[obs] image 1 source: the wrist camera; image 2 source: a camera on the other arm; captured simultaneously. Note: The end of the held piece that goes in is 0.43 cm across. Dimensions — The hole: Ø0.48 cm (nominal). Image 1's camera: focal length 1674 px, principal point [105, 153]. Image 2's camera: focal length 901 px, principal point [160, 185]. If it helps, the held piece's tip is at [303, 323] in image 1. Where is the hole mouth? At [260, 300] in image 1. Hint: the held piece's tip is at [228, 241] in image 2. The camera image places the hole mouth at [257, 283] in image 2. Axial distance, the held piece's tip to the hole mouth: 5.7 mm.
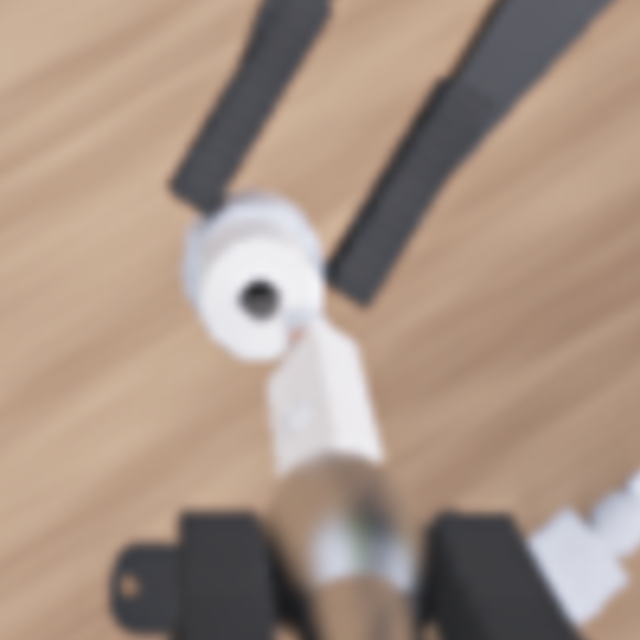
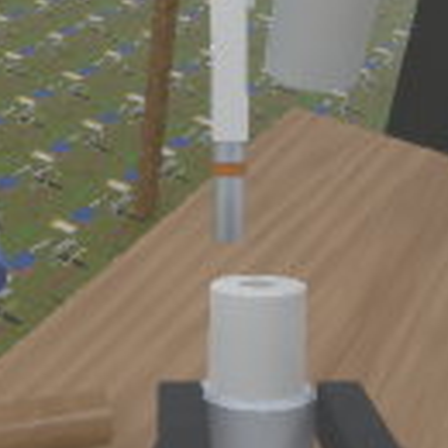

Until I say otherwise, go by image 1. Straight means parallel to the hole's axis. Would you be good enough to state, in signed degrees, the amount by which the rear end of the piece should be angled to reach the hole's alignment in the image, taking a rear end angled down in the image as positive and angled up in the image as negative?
-3°

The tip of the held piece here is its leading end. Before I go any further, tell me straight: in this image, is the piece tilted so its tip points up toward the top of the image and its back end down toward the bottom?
Yes

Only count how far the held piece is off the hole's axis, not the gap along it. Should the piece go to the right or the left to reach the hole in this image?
The left
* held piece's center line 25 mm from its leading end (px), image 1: [318, 410]
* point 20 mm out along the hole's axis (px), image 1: [272, 351]
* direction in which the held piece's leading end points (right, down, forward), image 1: [0.06, -0.20, 0.98]
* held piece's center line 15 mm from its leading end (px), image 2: [228, 124]
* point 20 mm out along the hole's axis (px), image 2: [259, 129]
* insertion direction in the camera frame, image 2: [0.00, 1.00, 0.08]
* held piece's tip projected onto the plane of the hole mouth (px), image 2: [228, 284]
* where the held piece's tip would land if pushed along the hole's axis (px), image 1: [298, 310]

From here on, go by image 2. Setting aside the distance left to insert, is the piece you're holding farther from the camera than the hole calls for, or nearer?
Nearer

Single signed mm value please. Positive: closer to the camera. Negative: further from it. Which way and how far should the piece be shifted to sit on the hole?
-1.5
